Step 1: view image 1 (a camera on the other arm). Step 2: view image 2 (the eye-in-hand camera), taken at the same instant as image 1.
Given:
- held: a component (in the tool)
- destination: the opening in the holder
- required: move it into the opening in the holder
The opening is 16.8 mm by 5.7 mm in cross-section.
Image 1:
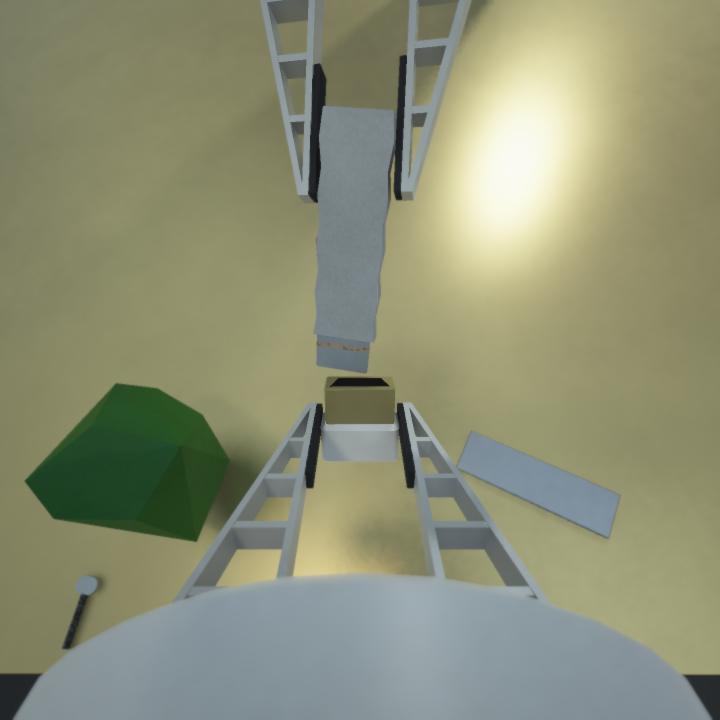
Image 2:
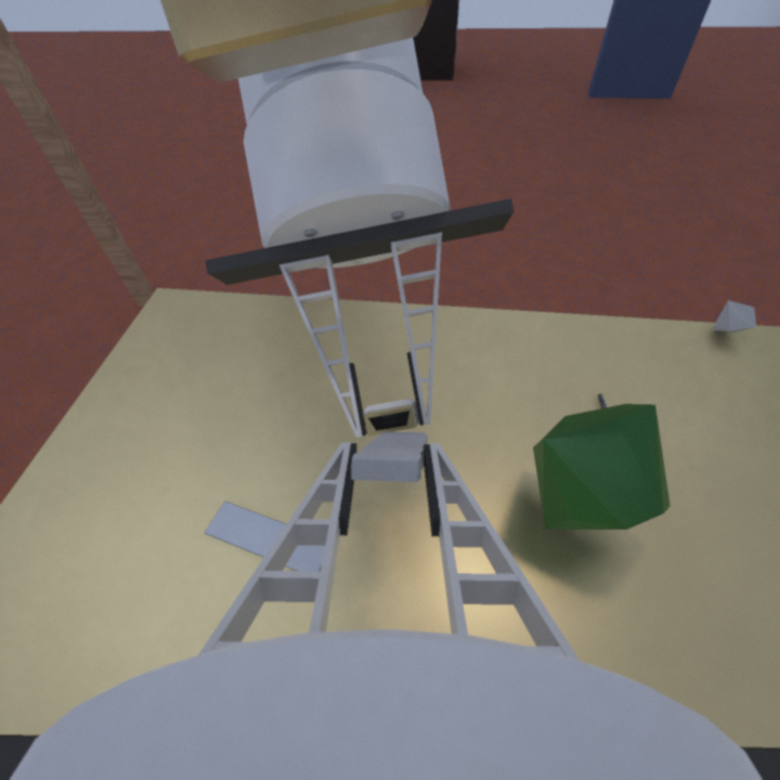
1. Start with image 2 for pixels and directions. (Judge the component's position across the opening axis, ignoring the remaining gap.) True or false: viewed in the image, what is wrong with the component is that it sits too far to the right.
True
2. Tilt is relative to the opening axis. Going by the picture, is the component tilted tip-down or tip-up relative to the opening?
tip-down
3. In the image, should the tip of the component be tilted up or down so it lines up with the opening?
up
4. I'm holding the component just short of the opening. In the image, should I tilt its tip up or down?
Up
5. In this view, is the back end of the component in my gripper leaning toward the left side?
Yes
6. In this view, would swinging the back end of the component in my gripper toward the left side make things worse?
Yes
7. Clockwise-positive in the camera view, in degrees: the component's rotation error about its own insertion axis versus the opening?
11°
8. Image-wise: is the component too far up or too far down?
Too far down
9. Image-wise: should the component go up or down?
Up
